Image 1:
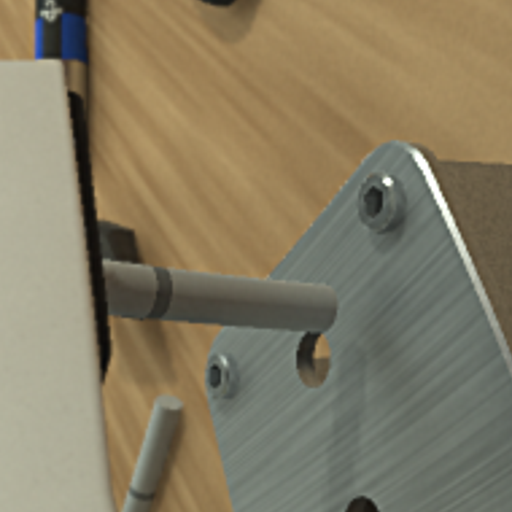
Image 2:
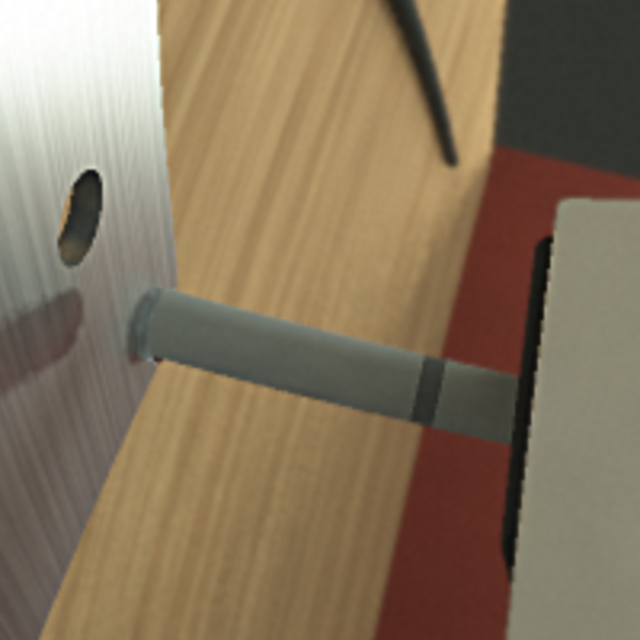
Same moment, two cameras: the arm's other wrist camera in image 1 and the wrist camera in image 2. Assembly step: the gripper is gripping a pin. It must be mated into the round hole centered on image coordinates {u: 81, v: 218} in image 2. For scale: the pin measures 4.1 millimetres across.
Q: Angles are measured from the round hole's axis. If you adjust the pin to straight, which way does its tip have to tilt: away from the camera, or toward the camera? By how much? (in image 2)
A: Away from the camera, 5 degrees
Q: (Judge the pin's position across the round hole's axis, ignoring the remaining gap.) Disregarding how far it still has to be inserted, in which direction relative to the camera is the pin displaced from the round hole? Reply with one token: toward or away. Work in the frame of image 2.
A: away
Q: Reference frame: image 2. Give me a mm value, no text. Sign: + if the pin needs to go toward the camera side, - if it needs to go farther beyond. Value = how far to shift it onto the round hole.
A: 6.9
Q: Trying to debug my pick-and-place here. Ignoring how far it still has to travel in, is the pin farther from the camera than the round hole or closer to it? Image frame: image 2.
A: Farther
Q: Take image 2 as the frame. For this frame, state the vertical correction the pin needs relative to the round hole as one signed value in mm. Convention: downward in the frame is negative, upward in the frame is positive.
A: +4.4 mm
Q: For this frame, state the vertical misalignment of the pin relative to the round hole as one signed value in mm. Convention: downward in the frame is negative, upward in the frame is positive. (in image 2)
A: -4.4 mm
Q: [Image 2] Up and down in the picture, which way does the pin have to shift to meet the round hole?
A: Up
